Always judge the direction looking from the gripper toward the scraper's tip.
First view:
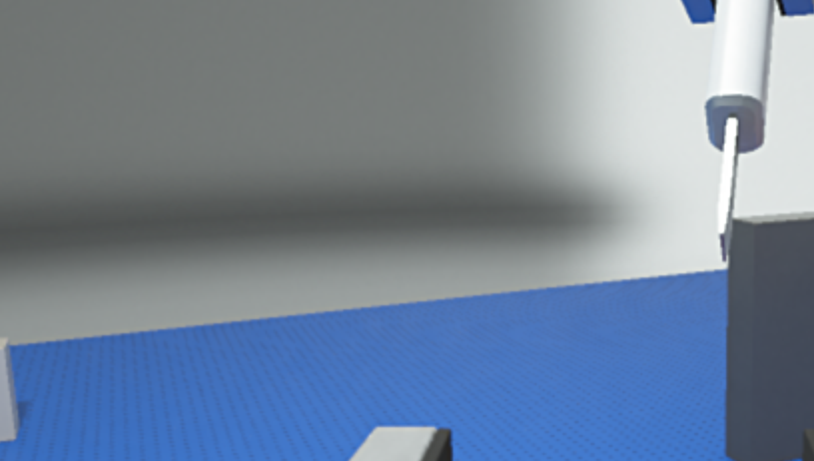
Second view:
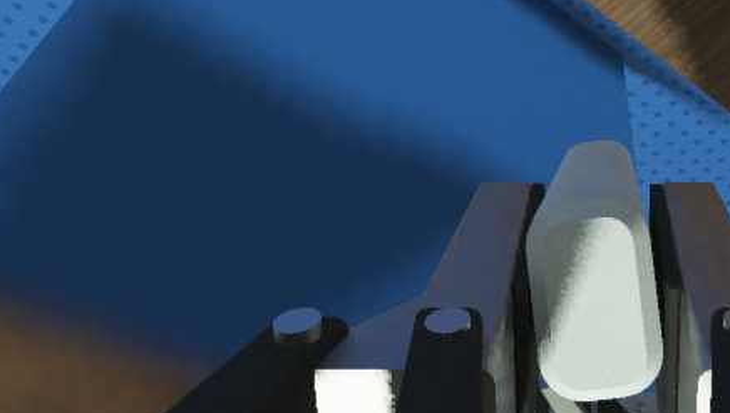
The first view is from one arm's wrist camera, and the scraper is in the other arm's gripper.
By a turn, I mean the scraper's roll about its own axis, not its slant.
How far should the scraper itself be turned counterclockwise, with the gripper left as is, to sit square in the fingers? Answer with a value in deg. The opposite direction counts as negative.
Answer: -7
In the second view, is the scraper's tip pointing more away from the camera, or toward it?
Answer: away
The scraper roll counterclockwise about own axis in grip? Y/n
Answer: yes
